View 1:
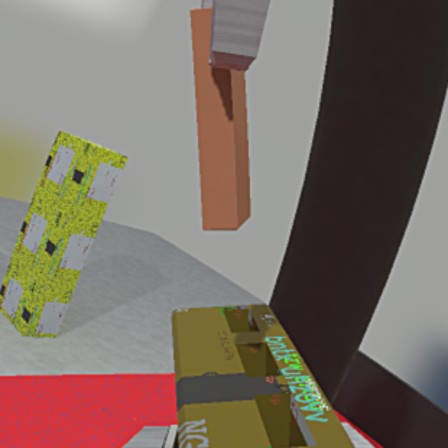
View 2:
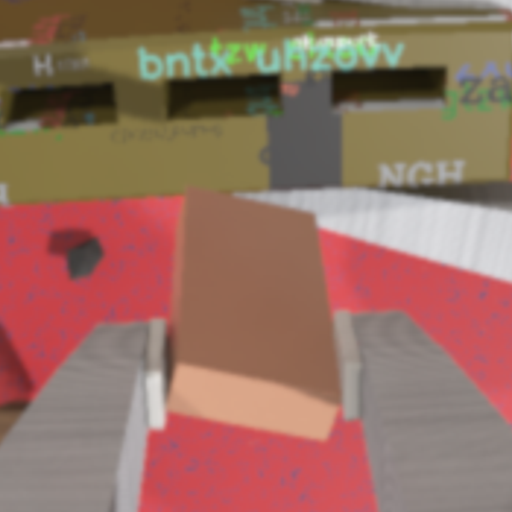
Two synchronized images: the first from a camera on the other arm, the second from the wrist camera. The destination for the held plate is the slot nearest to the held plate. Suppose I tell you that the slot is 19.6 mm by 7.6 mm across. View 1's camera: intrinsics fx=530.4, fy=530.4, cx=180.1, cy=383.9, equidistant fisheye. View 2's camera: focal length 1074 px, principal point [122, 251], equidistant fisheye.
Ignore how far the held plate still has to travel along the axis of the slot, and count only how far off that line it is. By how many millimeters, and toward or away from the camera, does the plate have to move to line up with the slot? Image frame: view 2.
6 mm toward the camera.
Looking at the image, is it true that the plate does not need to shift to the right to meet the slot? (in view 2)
Yes
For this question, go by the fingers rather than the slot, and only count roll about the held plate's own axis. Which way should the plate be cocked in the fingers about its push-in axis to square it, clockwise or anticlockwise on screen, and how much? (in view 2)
anticlockwise, 17°
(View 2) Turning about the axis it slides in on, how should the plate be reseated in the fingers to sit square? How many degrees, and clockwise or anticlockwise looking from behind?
17 degrees anticlockwise
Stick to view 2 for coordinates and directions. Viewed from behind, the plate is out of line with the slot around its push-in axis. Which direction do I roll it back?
Counterclockwise
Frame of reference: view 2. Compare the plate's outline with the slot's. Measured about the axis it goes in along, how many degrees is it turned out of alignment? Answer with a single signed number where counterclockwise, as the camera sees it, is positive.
-17 degrees
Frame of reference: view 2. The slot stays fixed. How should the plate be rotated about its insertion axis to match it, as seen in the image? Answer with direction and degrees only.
counterclockwise 17 degrees
